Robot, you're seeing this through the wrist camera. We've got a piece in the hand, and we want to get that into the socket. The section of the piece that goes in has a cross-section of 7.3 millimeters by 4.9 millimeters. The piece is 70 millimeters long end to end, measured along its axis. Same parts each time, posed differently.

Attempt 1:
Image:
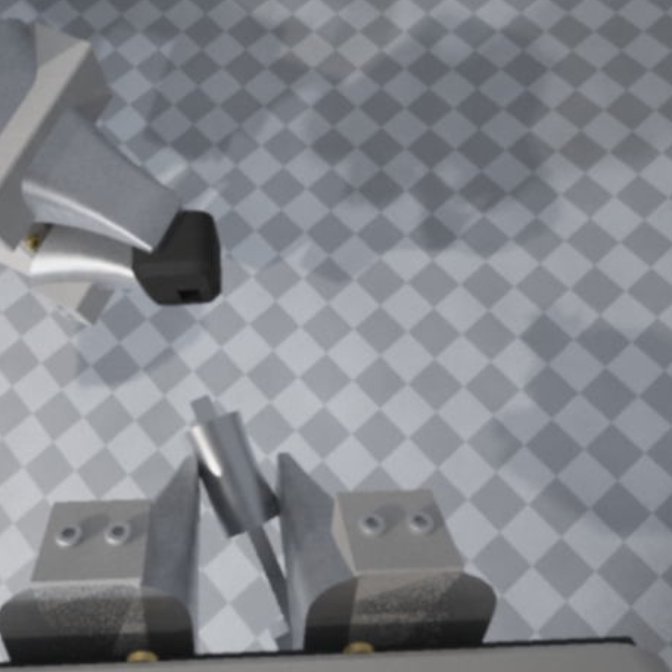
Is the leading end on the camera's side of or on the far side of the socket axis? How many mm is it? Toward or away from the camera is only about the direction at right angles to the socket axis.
5.9 mm to the camera's side
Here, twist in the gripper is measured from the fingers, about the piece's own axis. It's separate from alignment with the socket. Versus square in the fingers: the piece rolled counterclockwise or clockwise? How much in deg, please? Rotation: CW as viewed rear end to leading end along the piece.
1 deg clockwise
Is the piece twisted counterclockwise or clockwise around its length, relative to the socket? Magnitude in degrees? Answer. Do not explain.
6 deg clockwise
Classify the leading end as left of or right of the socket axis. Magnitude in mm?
1.9 mm right
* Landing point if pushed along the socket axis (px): (197, 287)
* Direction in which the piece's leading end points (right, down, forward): [-0.40, -0.90, 0.19]
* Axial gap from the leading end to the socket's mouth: 29.6 mm

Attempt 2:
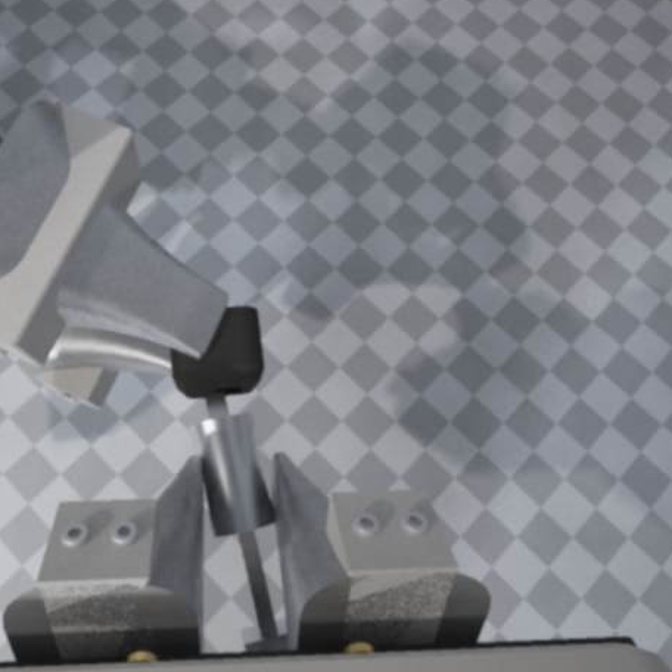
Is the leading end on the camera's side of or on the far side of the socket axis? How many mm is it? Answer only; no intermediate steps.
0.3 mm to the far side
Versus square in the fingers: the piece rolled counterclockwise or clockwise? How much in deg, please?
0 deg
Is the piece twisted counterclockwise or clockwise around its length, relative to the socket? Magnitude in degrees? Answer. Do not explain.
0 deg
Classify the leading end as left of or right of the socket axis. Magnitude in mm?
3.7 mm left
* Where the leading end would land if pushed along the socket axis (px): (214, 392)
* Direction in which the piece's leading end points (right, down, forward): [-0.23, -0.95, 0.19]
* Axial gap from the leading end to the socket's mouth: 0.6 mm

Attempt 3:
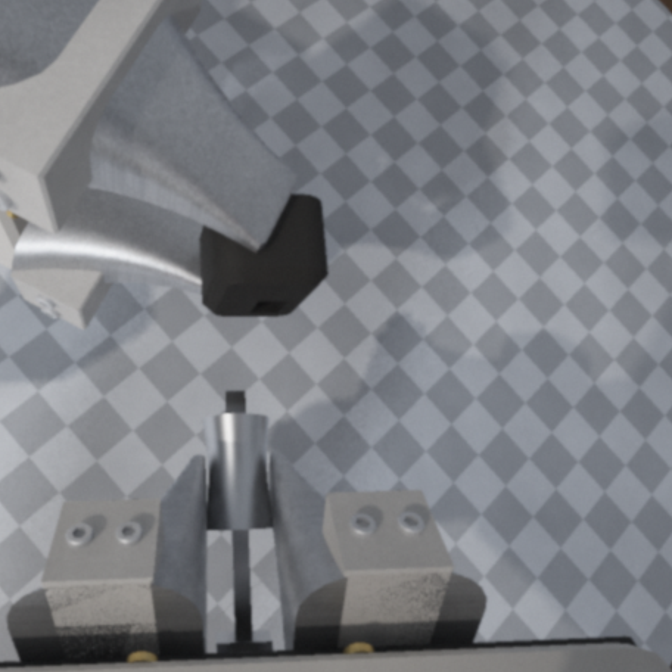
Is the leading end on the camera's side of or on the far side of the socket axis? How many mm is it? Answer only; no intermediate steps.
30.8 mm to the far side
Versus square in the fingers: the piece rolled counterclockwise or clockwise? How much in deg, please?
0 deg
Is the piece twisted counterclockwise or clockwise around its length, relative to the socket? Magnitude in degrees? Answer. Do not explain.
9 deg counterclockwise
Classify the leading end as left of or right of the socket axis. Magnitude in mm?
8.6 mm left
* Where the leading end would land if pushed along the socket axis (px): (232, 343)
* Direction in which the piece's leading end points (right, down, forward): [-0.03, -0.96, 0.28]
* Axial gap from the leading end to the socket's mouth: 12.8 mm

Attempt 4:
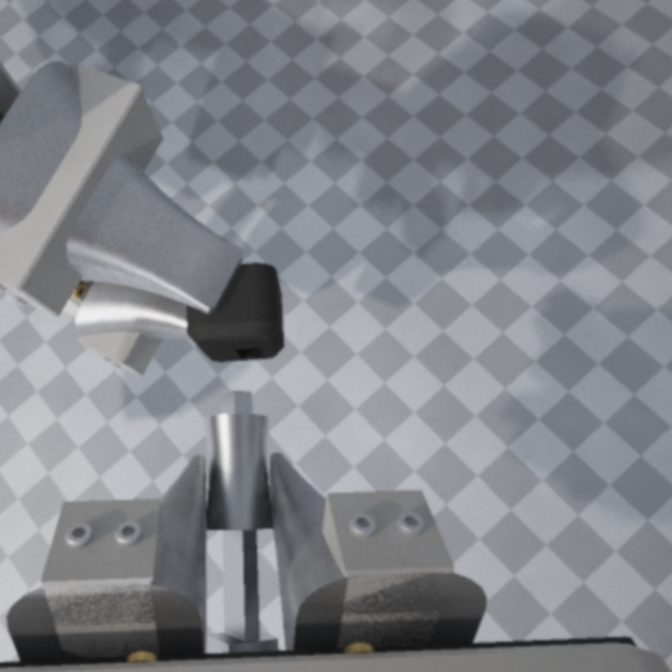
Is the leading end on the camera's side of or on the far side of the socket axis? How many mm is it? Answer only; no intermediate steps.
5.7 mm to the far side
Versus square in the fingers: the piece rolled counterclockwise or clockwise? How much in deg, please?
25 deg clockwise
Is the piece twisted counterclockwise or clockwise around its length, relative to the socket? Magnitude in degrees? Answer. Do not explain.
35 deg clockwise
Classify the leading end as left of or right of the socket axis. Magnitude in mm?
3.7 mm left
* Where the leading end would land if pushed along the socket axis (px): (235, 359)
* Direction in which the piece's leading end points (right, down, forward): [-0.02, -0.96, 0.27]
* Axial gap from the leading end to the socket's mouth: 8.7 mm

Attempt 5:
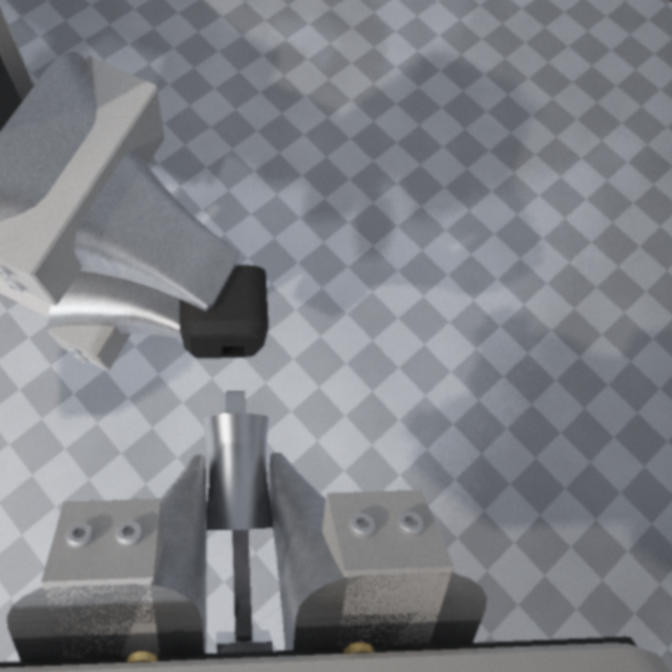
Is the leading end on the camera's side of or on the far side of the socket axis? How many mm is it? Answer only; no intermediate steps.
0.0 mm
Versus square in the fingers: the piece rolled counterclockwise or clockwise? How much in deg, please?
0 deg
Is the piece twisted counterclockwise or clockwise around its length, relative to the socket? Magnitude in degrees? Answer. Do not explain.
0 deg
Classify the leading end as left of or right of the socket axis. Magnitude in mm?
0.0 mm
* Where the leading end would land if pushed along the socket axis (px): (233, 350)
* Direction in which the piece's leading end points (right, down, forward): [-0.03, -0.96, 0.28]
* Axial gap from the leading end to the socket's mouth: 11.0 mm

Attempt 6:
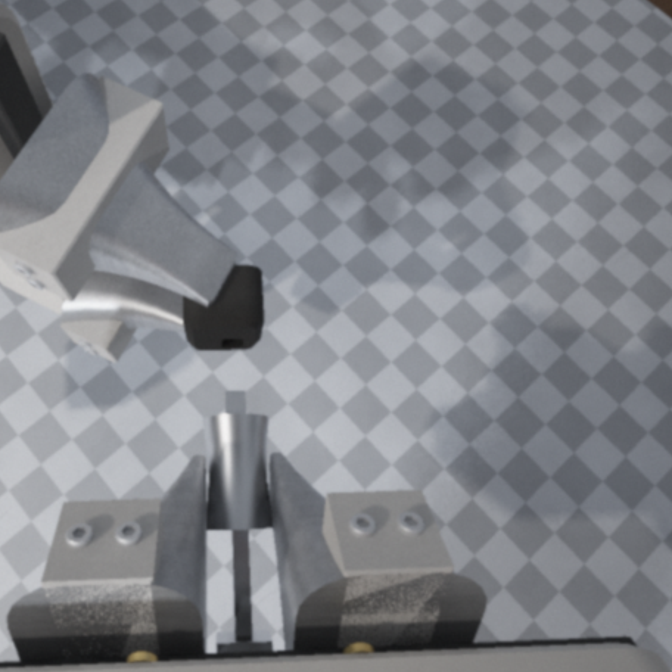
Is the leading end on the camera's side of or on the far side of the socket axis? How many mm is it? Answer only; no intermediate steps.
12.1 mm to the camera's side
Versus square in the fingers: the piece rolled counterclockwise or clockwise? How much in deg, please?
0 deg
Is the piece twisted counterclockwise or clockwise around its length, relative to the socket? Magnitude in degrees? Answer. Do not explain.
0 deg
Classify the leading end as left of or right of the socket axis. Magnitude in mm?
0.2 mm right
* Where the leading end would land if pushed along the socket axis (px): (232, 330)
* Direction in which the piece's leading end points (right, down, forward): [-0.03, -0.96, 0.28]
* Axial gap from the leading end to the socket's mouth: 16.5 mm

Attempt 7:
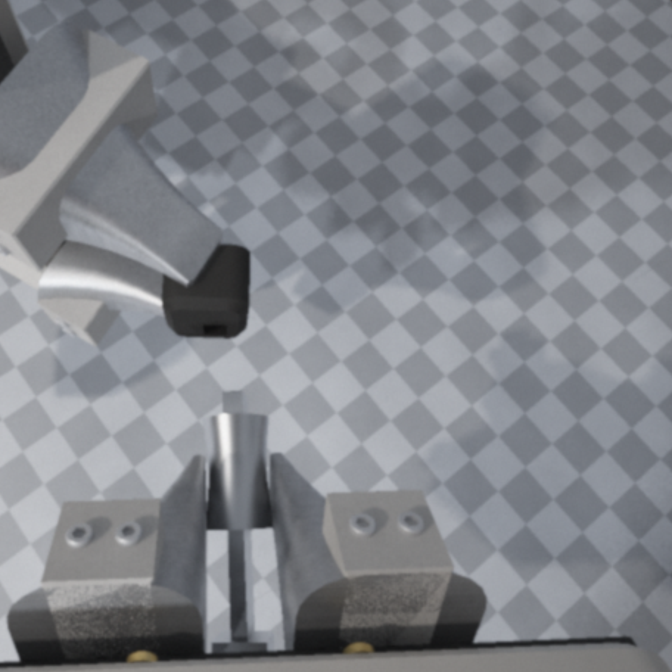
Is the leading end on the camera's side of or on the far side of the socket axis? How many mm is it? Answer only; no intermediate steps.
0.3 mm to the camera's side
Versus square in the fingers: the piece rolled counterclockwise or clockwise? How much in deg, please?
12 deg counterclockwise
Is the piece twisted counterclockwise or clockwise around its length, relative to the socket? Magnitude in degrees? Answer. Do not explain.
12 deg counterclockwise
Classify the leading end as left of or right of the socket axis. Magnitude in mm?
5.6 mm right
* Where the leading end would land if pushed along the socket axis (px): (236, 330)
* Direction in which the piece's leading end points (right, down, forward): [-0.03, -0.96, 0.28]
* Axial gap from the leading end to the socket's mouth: 16.4 mm

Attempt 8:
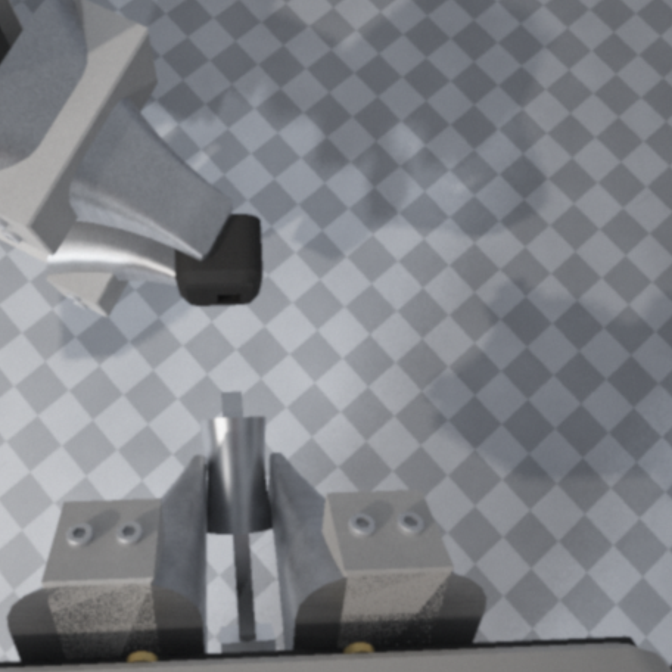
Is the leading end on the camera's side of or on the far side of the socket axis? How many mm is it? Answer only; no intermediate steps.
3.7 mm to the camera's side
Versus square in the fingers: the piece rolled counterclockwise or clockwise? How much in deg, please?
0 deg
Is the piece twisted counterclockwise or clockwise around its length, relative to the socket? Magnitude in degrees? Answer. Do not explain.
1 deg clockwise
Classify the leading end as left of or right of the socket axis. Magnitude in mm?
0.2 mm left
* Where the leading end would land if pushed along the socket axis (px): (228, 295)
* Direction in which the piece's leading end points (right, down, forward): [-0.07, -0.98, 0.17]
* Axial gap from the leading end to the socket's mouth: 24.8 mm
